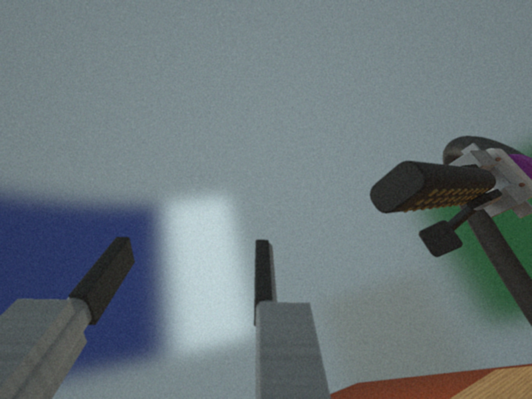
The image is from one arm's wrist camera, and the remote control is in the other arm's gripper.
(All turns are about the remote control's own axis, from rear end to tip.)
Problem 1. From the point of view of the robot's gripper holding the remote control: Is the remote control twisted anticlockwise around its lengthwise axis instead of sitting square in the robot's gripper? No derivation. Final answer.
No
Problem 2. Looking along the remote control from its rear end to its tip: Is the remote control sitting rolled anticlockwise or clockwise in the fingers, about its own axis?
Clockwise
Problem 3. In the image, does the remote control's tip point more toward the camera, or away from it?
Toward
